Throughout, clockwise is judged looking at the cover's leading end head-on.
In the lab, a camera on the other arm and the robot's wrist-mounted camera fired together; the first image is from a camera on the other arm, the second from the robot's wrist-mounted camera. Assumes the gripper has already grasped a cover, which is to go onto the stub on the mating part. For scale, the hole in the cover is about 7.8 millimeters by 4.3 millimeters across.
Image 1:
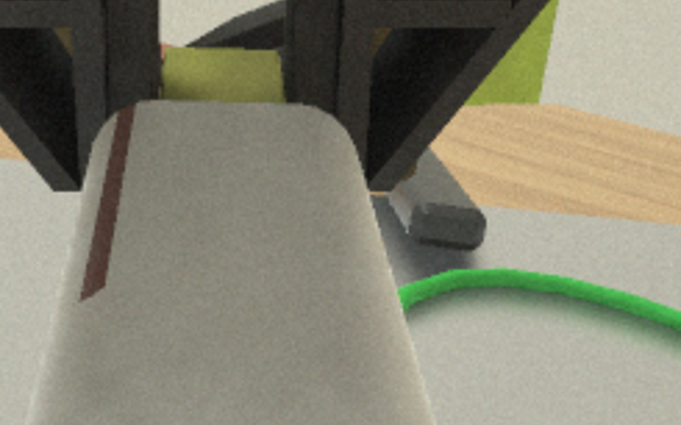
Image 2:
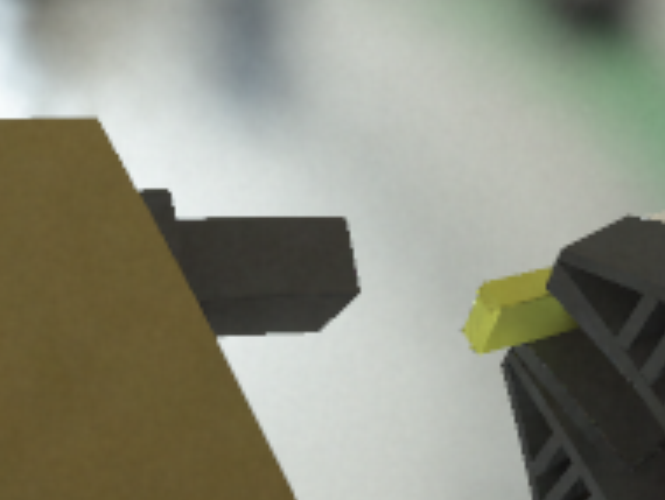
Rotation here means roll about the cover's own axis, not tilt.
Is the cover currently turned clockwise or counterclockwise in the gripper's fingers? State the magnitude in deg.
Counterclockwise, 18.3 deg
